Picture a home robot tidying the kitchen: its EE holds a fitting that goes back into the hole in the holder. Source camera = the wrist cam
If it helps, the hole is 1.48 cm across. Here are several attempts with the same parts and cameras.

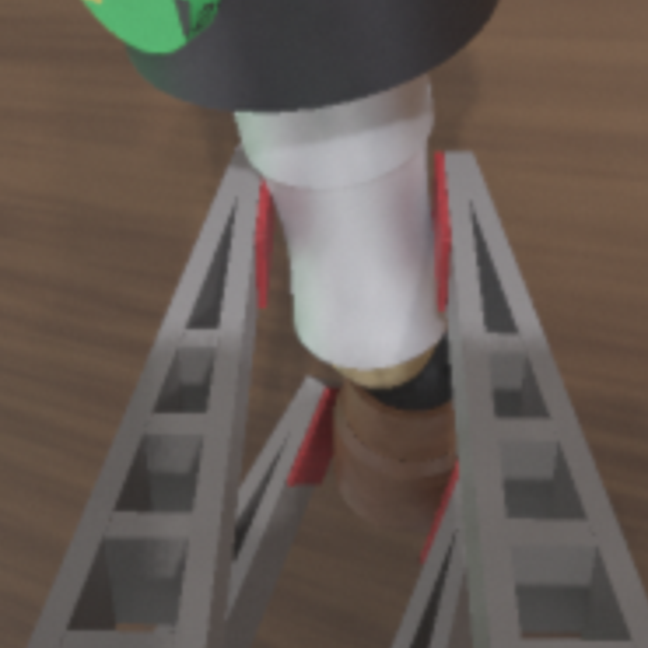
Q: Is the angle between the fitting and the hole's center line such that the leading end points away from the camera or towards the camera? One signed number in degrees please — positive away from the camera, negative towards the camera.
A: -0.4
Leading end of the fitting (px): (383, 350)

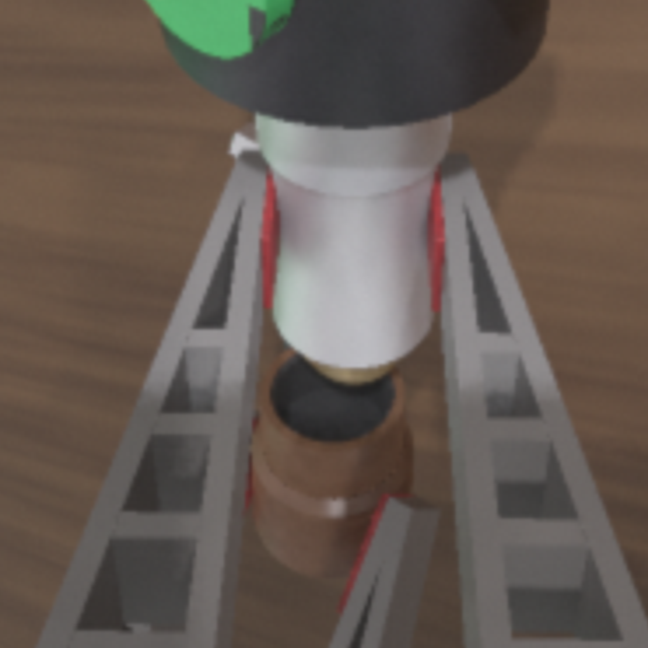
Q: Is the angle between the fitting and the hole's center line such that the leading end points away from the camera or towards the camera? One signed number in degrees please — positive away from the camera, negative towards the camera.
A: 4.0
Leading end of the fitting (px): (353, 344)

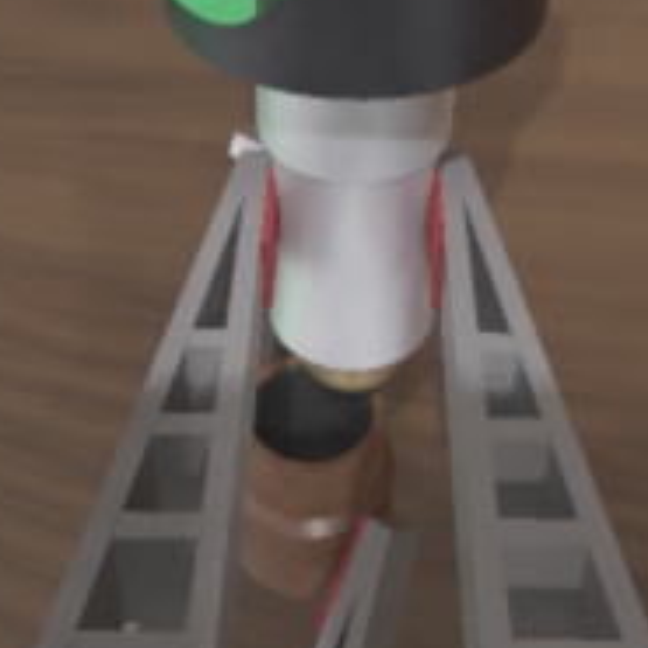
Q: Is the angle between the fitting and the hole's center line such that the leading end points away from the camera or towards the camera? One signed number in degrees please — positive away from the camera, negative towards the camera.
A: 0.0
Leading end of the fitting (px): (351, 353)

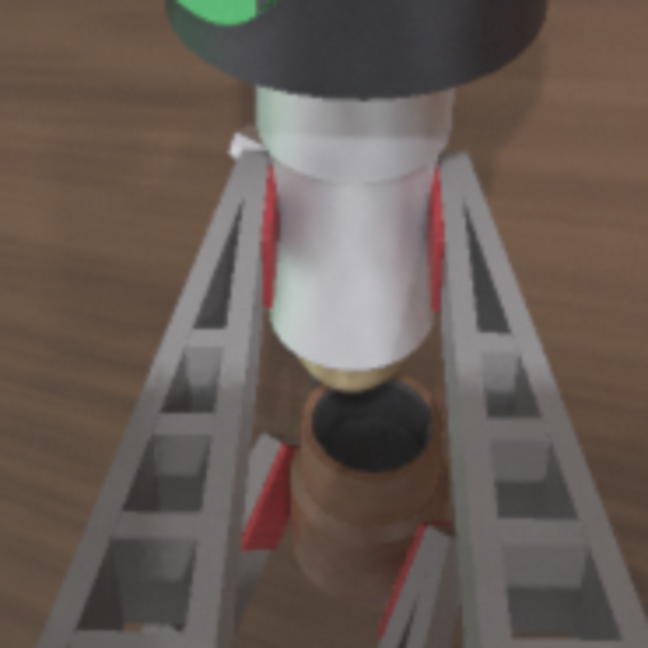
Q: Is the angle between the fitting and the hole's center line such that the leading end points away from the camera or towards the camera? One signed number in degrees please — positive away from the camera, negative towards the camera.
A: 0.0
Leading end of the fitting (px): (351, 353)

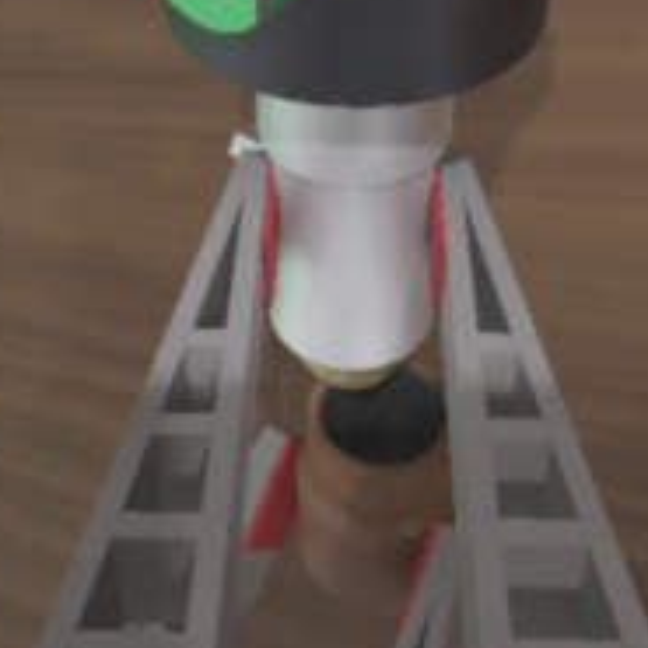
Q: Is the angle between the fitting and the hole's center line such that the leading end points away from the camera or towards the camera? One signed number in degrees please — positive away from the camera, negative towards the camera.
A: 1.1
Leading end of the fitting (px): (351, 351)

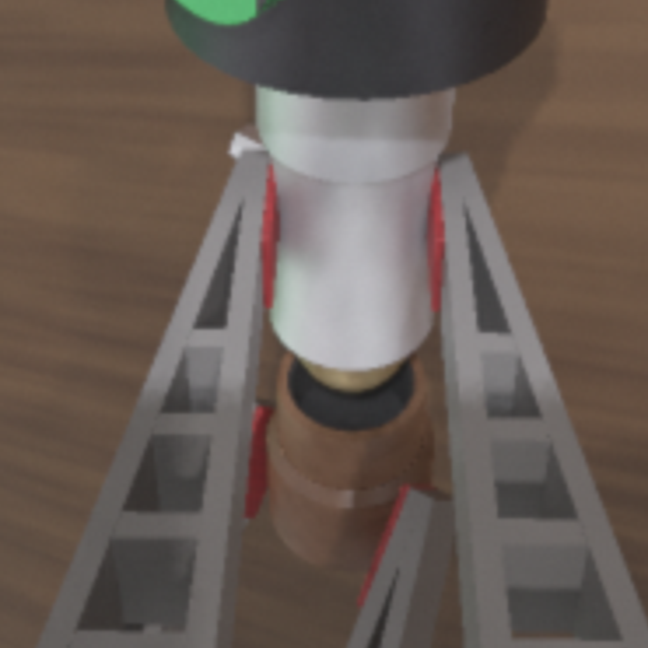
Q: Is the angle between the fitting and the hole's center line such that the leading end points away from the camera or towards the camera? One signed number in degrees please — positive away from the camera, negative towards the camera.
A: 0.0
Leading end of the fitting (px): (351, 353)

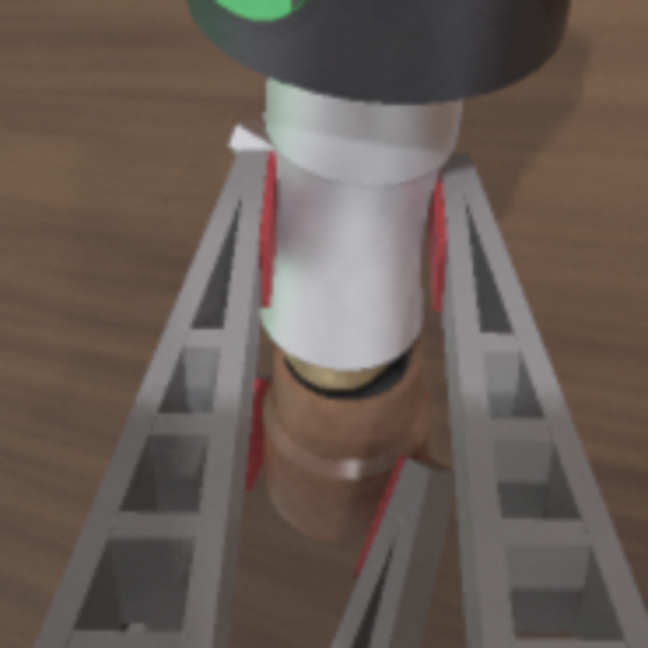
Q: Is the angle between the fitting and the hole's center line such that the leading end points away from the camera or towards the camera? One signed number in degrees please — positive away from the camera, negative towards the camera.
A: 0.4
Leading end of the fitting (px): (336, 352)

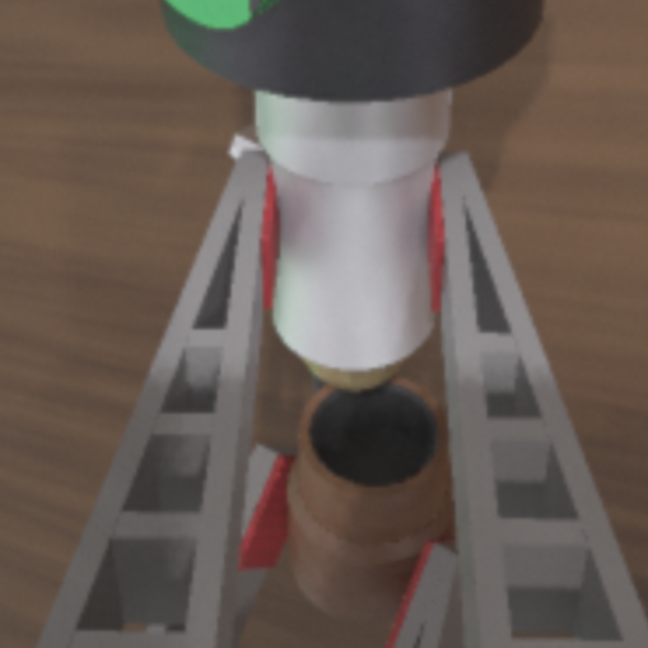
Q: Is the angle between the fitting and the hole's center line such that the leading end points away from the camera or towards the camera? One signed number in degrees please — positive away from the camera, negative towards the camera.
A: 0.4
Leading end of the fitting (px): (354, 353)
